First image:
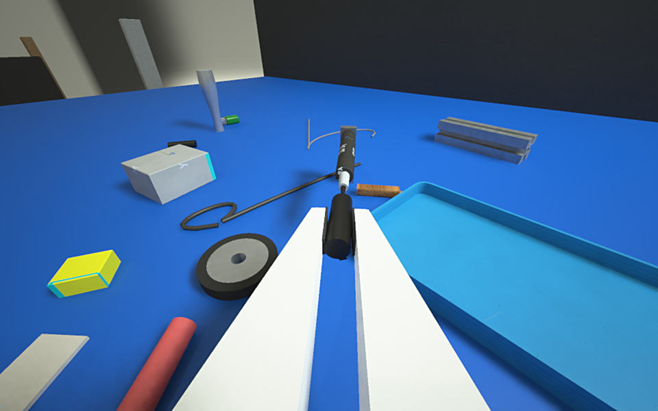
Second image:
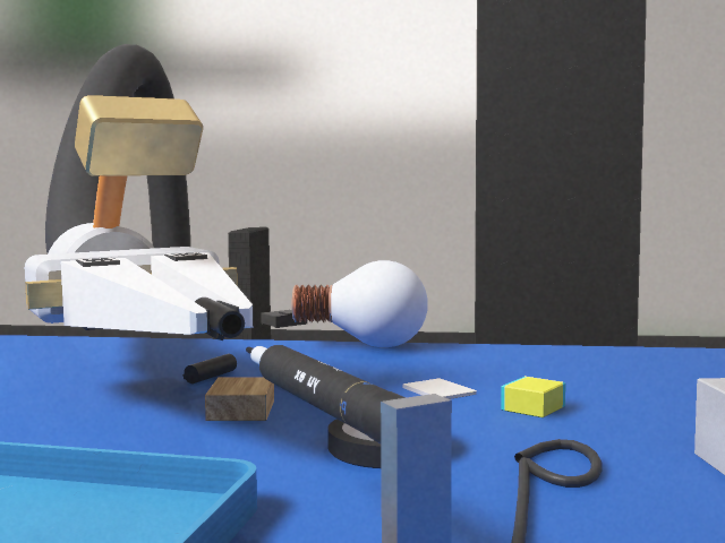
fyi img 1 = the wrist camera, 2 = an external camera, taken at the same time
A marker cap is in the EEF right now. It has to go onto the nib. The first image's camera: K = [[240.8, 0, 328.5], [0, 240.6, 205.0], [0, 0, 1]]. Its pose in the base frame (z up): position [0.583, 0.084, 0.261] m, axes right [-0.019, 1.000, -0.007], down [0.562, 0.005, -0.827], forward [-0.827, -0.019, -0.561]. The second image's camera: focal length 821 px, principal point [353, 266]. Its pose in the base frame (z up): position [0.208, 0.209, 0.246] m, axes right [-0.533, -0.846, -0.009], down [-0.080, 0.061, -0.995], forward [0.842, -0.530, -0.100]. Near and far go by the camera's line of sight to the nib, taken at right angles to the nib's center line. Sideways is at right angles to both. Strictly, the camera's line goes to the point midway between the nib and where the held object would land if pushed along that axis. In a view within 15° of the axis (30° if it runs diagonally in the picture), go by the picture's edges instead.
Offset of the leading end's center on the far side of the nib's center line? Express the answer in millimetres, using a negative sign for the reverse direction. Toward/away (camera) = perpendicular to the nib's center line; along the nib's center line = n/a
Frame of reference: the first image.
-7
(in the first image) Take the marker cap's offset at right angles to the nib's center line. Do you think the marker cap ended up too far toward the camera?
Yes
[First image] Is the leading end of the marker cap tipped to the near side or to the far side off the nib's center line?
Far side
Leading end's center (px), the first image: [342, 201]
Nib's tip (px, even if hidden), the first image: [342, 196]
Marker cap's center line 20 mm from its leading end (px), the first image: [339, 226]
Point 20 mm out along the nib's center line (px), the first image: [340, 217]
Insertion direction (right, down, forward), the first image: [0.10, -0.56, 0.82]
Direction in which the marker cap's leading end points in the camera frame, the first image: [0.10, -0.54, 0.84]
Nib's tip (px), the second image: [248, 349]
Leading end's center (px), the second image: [231, 324]
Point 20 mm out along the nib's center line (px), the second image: [229, 340]
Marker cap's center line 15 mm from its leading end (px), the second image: [218, 317]
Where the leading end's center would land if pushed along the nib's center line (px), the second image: [246, 330]
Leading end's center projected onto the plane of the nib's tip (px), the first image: [343, 186]
